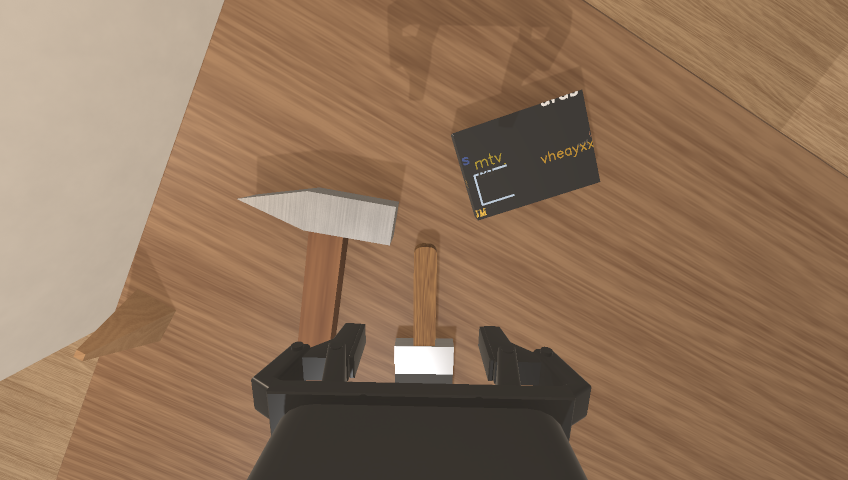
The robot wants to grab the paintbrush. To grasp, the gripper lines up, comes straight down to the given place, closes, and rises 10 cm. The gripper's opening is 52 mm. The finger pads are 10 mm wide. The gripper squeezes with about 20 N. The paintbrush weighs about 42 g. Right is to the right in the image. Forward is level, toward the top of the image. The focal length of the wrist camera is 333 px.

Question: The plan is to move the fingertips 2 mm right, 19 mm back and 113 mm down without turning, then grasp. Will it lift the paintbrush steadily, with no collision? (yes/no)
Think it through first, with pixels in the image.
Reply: Open fingertips: (393, 282) and (458, 283)
Their height above the table: 7 mm
Way in: clear.
The fingers overlap it by 5 mm from their tips.
Width at the pads: 17 mm
Once gripped, the pads press on it head-on.
Weight: about 42 g
Center of mass: (424, 350), 61 mm horizontally from the middle of where it's gripped
The pads can hold that.
Answer: yes

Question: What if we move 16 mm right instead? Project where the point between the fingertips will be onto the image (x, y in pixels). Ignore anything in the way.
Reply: (456, 334)

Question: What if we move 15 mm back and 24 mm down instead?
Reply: (422, 335)

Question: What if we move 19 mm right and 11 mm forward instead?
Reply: (465, 312)

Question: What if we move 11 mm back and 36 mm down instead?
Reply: (422, 318)
